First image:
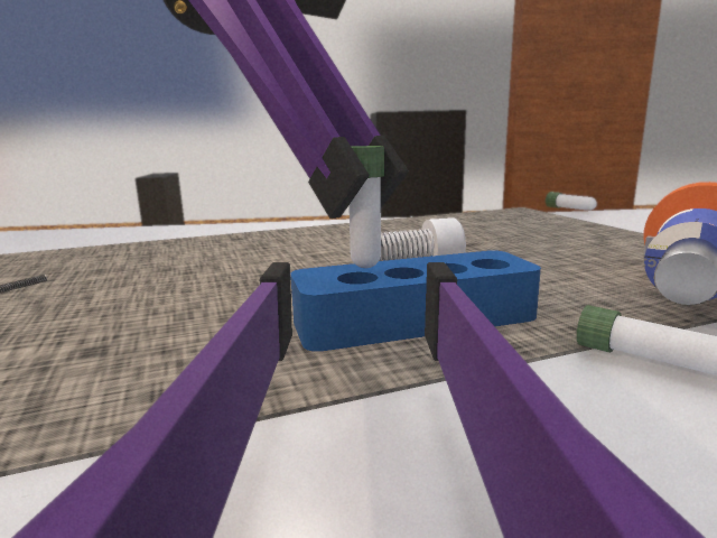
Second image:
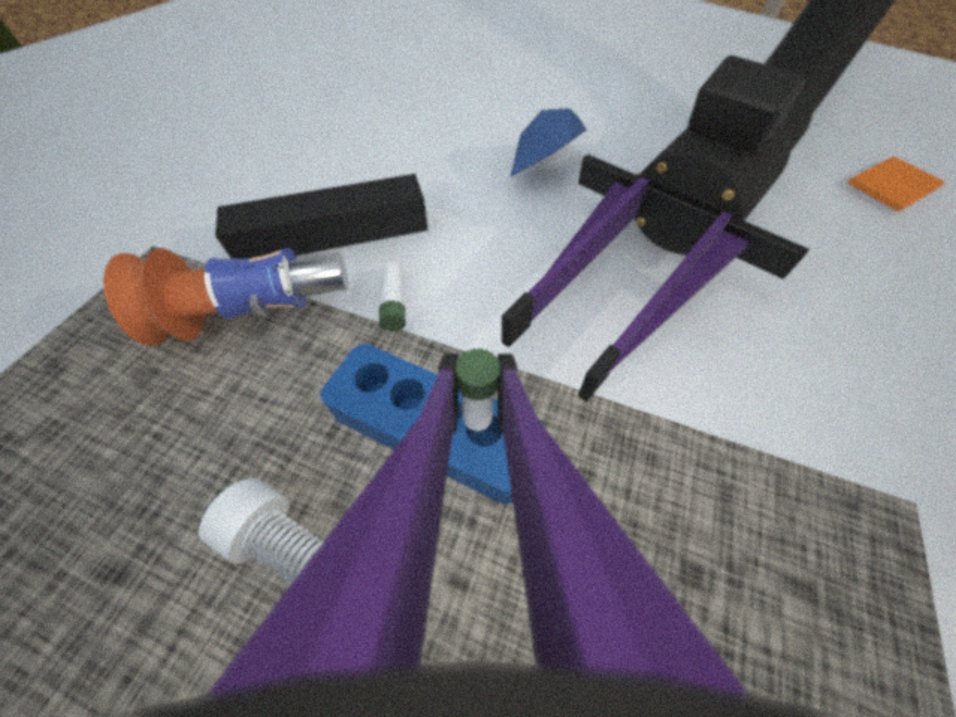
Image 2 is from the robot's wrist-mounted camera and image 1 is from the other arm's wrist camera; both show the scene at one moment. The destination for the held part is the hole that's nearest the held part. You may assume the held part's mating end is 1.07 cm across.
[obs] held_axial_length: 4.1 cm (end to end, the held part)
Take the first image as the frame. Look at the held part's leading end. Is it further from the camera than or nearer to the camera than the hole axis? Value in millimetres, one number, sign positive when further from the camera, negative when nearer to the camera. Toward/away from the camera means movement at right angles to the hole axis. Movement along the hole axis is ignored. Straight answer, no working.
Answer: 0.7
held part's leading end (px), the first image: (365, 267)
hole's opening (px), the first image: (357, 277)
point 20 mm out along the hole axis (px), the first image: (356, 221)
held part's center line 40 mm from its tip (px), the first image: (363, 150)
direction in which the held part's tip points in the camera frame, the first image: [0.02, 0.96, 0.28]
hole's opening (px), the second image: (484, 428)
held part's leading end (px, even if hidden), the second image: (477, 421)
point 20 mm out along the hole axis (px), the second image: (485, 406)
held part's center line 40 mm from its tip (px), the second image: (478, 368)
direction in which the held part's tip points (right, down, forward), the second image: [-0.01, 0.53, 0.85]
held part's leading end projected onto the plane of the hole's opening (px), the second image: (477, 425)
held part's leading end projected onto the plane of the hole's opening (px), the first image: (366, 277)
